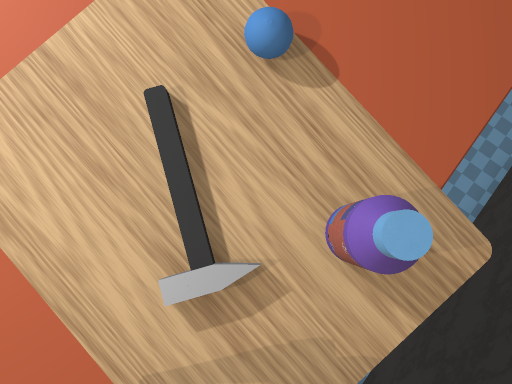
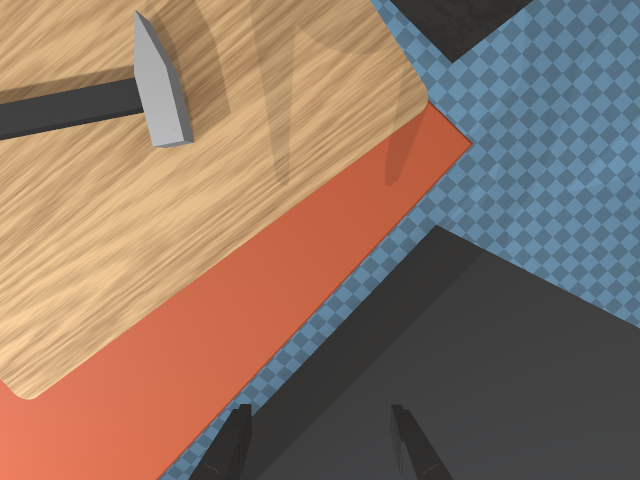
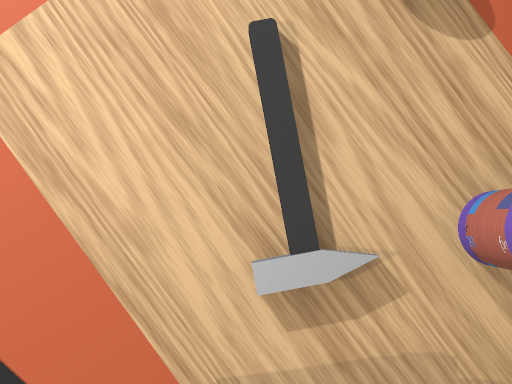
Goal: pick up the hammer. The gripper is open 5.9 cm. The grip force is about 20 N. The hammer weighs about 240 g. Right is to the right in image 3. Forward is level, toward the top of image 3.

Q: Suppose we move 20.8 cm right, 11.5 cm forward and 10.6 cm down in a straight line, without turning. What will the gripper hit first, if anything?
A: Nothing
